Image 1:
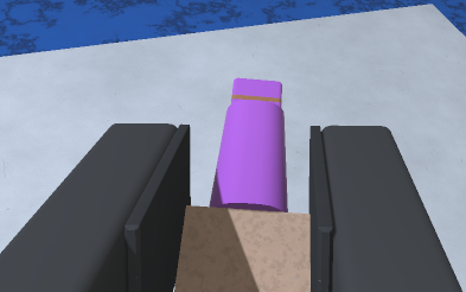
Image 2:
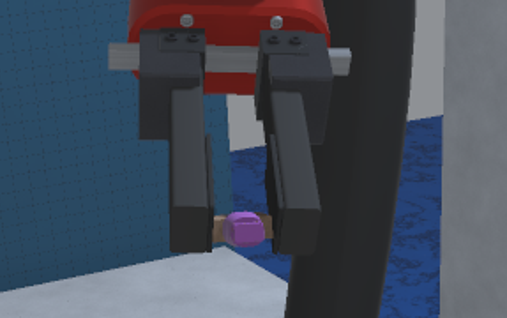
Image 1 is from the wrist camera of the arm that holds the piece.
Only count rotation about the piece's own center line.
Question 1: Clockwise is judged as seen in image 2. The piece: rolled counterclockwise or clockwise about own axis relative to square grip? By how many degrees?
counterclockwise, 6 degrees
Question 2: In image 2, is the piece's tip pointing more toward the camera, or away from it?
toward
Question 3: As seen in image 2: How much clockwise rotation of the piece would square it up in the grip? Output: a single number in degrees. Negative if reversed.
+6
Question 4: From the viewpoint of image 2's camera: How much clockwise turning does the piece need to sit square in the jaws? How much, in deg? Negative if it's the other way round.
+6
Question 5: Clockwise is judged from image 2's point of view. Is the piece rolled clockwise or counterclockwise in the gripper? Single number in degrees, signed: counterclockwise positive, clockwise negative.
+6
